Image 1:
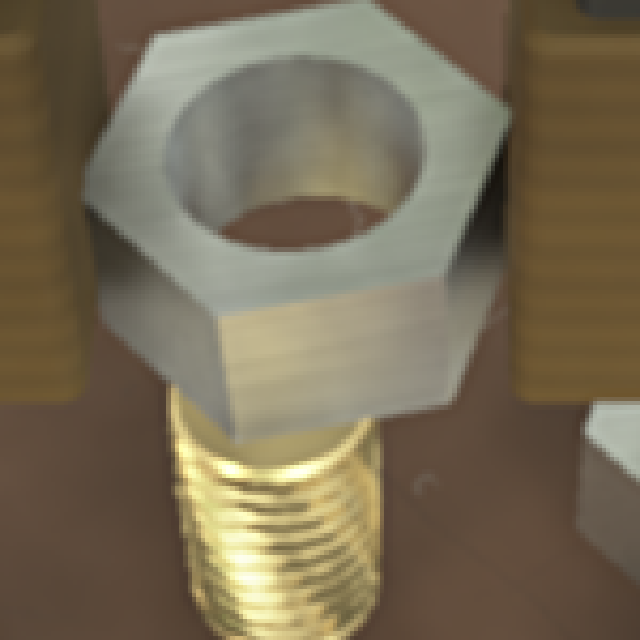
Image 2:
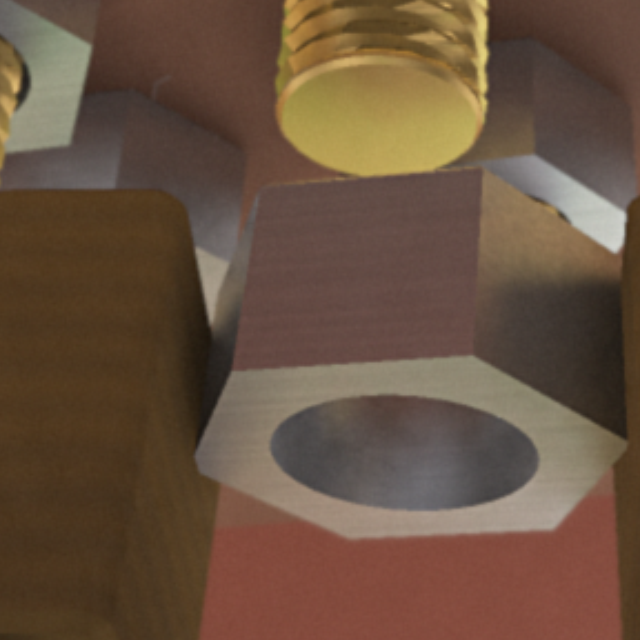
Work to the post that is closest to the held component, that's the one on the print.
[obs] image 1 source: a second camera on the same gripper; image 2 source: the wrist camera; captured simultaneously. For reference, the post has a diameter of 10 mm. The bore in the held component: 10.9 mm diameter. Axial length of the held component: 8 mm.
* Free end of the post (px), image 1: [272, 394]
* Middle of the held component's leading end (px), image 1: [310, 288]
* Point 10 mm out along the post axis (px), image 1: [260, 249]
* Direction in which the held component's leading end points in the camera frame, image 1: [0.04, 0.51, 0.86]
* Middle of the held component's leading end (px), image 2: [419, 272]
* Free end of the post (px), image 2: [379, 123]
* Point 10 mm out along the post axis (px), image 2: [368, 315]
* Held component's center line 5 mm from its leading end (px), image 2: [411, 377]
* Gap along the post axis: 7.8 mm
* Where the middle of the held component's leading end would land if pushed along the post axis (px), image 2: [425, 126]
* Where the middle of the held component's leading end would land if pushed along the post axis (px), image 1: [316, 398]

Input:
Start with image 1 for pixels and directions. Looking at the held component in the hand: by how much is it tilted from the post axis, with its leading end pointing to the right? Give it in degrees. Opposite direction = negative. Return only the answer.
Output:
2

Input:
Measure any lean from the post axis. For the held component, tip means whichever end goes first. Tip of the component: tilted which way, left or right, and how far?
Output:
2° to the right

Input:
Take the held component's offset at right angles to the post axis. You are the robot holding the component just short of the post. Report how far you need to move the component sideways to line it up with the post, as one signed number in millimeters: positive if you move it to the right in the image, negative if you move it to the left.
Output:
-2.1 mm

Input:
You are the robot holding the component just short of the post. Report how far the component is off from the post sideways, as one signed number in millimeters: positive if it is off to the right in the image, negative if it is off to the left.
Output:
+2.1 mm

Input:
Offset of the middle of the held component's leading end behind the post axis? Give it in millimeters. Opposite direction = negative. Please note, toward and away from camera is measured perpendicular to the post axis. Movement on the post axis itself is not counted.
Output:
-0.4
